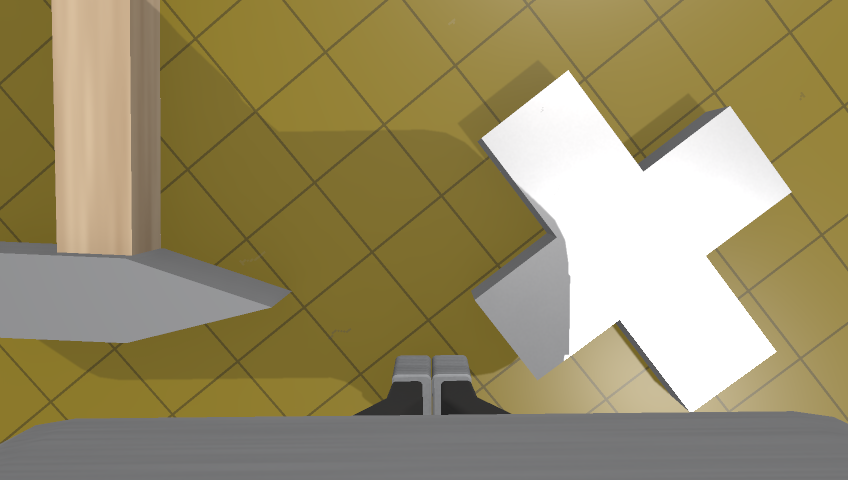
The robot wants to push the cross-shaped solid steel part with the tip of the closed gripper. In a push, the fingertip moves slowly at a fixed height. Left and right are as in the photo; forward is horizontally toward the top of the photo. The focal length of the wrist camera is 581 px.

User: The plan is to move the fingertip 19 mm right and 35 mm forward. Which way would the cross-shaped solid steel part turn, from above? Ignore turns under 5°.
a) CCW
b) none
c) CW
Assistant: c

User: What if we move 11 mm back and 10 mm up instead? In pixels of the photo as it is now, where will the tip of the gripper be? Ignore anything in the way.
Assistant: (432, 452)
